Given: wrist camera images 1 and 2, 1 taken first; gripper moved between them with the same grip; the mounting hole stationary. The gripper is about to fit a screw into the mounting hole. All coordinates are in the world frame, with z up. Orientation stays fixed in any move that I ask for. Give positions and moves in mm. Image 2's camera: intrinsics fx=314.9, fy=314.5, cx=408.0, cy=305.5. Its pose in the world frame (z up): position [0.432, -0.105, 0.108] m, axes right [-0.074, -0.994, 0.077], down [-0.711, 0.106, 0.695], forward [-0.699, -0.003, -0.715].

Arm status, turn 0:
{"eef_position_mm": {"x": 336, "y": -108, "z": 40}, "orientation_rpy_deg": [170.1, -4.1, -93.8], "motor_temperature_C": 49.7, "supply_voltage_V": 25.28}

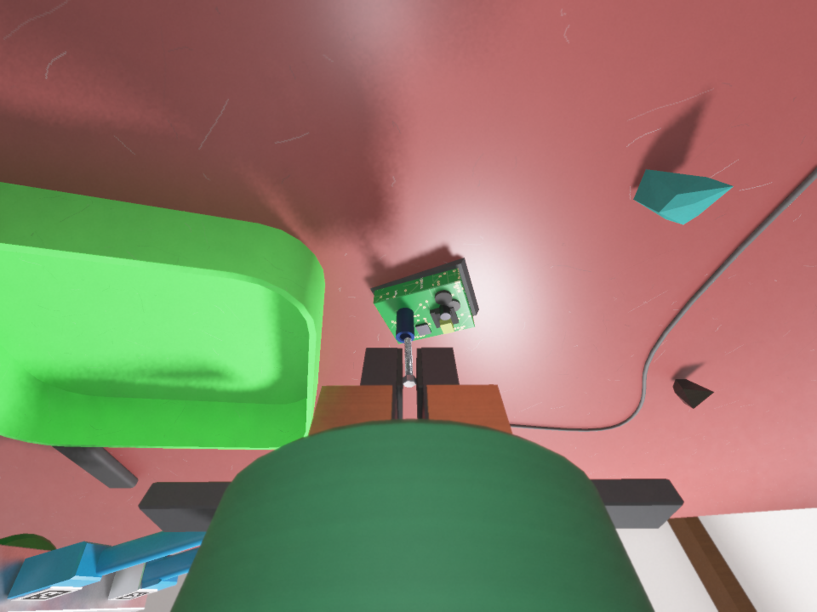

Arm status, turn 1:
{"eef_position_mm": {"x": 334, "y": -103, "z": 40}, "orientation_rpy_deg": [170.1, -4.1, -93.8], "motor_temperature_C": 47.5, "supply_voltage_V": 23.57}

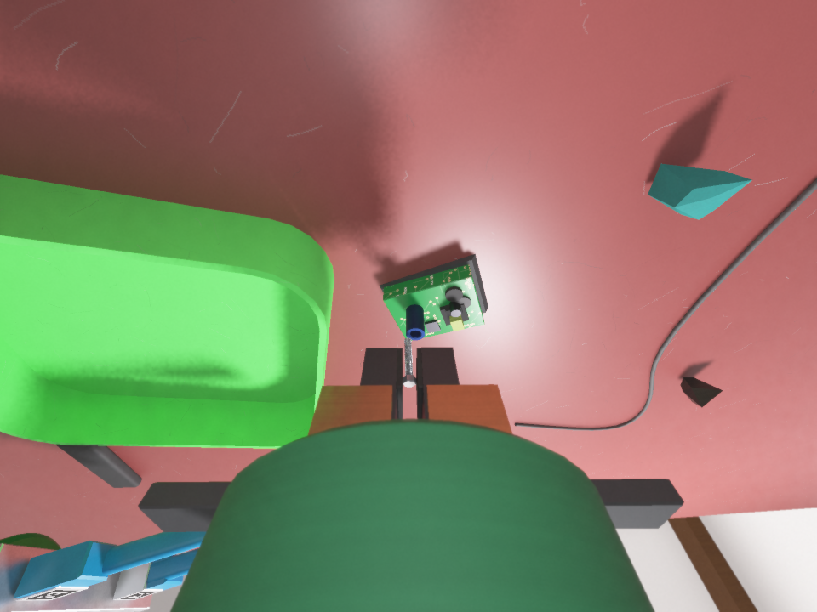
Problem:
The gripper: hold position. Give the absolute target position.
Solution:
{"x": 334, "y": -103, "z": 40}

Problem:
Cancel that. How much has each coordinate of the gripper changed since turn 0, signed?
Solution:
{"x": -2, "y": 5, "z": 0}

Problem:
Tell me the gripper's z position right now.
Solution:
40
